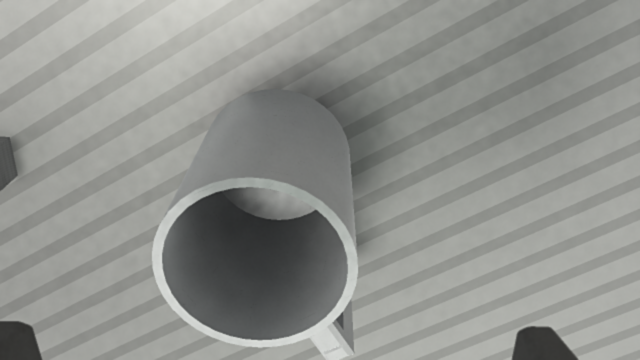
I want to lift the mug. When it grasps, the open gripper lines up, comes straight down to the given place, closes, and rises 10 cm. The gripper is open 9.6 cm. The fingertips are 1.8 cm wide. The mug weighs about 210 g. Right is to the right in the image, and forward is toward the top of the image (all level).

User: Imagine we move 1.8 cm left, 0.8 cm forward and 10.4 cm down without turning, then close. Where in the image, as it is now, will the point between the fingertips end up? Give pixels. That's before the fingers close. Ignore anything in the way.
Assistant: (249, 128)

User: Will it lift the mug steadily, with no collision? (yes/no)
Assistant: no

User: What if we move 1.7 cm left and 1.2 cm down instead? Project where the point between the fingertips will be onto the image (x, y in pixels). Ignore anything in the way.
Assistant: (203, 312)
